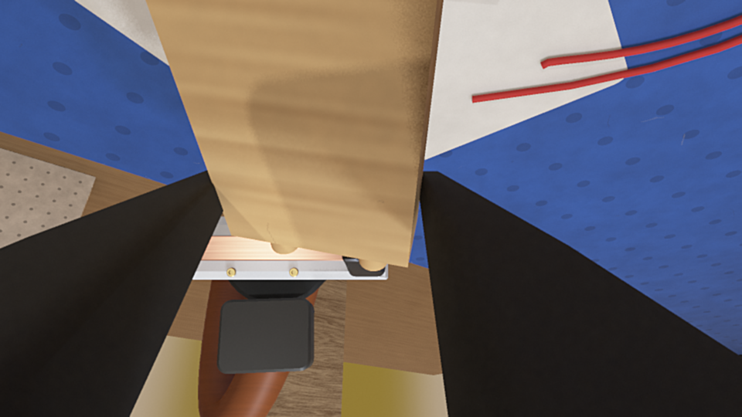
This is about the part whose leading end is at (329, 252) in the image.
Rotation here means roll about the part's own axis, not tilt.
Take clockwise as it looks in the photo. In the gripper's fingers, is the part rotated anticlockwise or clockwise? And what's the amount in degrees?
12° clockwise
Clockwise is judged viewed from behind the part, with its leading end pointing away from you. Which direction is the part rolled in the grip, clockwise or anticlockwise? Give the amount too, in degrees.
12° clockwise
